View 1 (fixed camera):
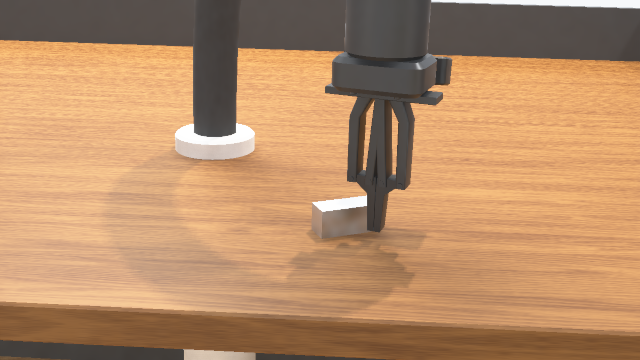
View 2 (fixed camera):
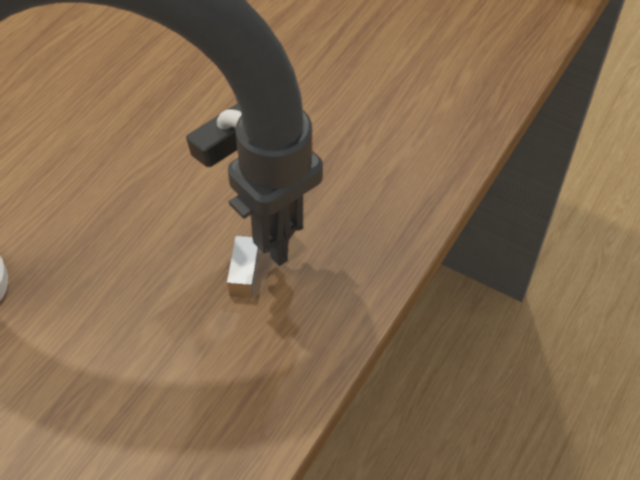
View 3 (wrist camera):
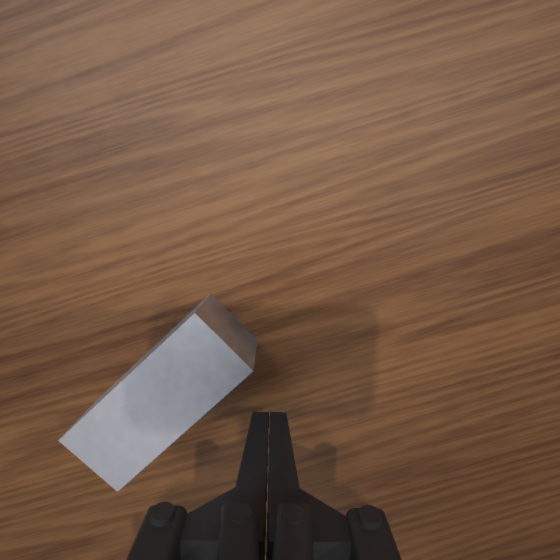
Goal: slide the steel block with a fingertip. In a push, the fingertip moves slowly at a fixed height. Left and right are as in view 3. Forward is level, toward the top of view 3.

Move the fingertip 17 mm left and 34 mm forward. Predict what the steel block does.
It slides, and turns counterclockwise by about 35° (seen from above).

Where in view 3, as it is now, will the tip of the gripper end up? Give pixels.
[211, 328]

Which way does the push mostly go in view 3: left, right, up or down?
up

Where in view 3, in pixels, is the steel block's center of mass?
[167, 385]

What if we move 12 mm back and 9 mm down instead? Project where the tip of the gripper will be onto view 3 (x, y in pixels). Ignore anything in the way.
[269, 450]
